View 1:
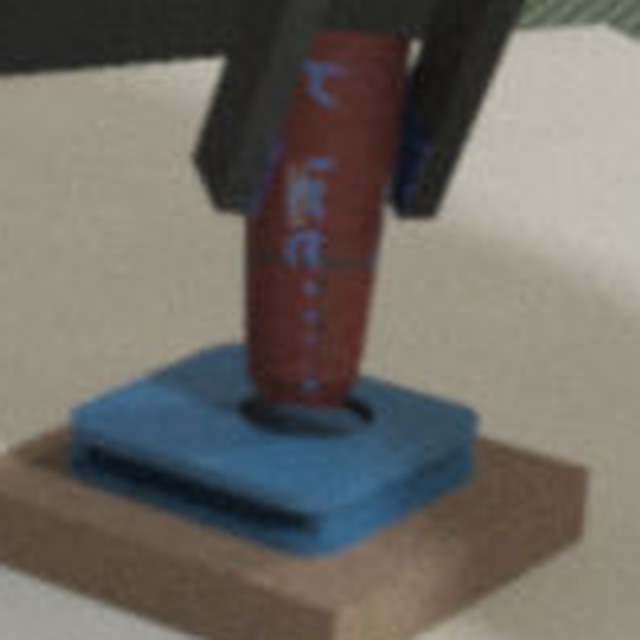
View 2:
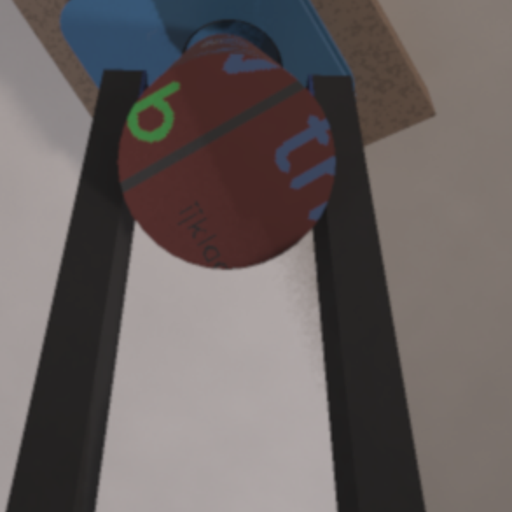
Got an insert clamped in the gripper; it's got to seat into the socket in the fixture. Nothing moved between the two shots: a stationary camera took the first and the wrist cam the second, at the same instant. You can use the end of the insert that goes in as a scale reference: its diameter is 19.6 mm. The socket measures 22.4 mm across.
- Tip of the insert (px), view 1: (299, 403)
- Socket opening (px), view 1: (306, 412)
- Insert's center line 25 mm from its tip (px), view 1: (310, 259)
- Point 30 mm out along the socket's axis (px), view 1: (316, 248)
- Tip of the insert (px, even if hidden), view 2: (222, 74)
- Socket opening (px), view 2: (231, 67)
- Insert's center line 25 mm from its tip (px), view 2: (223, 99)
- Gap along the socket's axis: 2.2 mm
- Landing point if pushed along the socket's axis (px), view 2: (224, 70)
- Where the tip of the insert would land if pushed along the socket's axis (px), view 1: (299, 415)
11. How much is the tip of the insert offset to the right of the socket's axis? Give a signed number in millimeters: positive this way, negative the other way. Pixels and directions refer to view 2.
-1.4
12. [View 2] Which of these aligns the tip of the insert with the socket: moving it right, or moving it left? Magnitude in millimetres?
Right, 1.4 mm
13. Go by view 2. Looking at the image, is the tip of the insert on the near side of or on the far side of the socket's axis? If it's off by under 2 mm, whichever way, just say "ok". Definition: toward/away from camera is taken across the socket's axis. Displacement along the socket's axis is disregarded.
ok
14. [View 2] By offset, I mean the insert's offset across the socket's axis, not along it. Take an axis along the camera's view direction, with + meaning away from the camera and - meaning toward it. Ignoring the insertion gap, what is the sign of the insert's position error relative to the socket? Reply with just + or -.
+
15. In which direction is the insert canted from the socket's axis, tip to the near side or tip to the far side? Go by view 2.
Far side
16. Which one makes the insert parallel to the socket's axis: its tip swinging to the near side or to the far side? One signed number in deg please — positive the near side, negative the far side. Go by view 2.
17
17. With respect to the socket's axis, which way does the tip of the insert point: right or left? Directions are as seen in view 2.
Left
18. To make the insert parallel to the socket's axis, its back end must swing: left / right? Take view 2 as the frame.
Left
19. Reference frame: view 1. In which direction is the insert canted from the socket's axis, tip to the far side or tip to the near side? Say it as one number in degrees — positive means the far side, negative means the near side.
-18
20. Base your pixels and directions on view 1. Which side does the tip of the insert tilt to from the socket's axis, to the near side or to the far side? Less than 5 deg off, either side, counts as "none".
Near side
